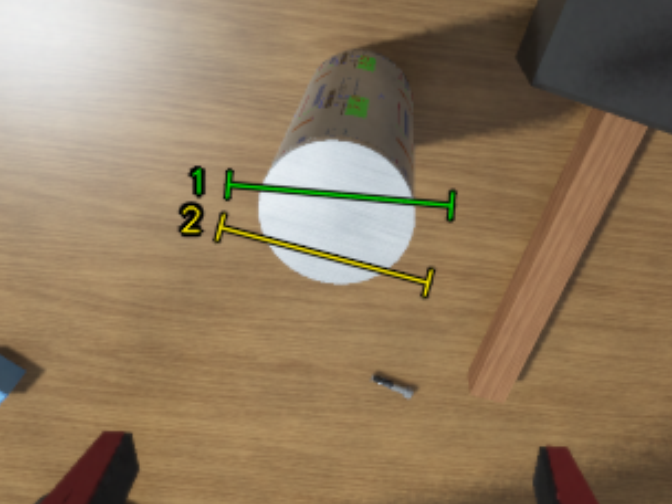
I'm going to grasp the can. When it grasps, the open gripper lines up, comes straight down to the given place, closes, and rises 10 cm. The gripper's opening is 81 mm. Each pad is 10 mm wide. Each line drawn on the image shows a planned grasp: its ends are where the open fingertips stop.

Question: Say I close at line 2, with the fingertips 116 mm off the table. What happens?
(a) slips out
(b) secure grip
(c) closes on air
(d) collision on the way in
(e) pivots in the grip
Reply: a
